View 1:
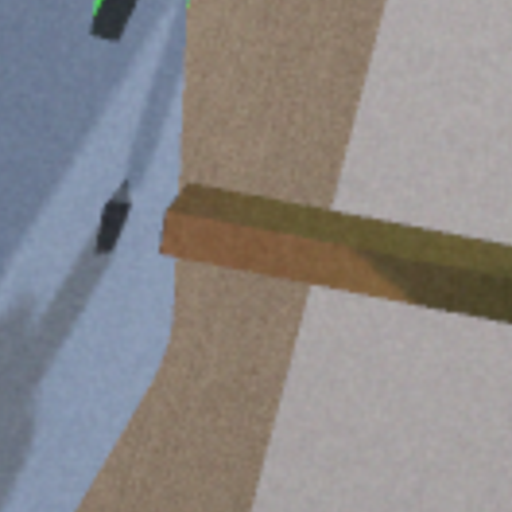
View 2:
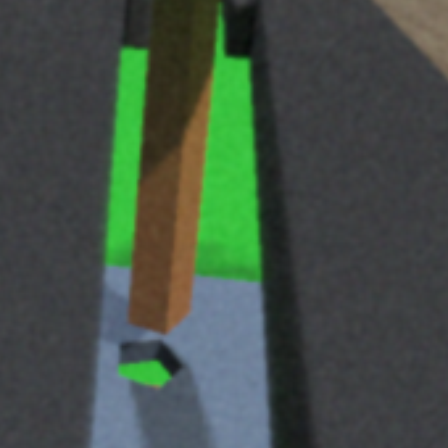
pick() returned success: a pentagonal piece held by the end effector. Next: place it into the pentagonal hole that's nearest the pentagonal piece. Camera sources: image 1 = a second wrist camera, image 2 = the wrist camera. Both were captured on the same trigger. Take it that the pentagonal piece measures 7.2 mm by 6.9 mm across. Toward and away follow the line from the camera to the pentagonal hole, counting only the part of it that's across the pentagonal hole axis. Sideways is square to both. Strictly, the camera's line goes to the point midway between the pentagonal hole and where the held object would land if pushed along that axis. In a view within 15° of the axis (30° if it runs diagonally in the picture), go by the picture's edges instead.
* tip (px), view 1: [175, 220]
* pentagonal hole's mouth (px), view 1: [114, 218]
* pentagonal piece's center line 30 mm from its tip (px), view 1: [458, 276]
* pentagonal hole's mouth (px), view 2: [148, 361]
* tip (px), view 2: [155, 312]
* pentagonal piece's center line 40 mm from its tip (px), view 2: [181, 11]
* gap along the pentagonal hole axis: 5.6 mm
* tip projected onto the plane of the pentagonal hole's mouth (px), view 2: [150, 351]
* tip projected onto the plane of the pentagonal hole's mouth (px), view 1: [122, 210]

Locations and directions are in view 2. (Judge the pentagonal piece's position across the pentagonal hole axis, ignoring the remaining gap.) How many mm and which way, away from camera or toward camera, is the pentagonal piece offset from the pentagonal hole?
1.6 mm away from the camera.

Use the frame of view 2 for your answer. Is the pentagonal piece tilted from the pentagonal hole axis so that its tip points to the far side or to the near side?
far side

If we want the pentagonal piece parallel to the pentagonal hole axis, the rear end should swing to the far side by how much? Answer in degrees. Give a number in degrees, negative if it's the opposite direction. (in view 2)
+3.6

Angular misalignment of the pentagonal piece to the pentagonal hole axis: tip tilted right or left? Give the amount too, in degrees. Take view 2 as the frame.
right, 2.5 degrees

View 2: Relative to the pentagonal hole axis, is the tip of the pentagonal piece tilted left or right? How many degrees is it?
right, 2.5 degrees
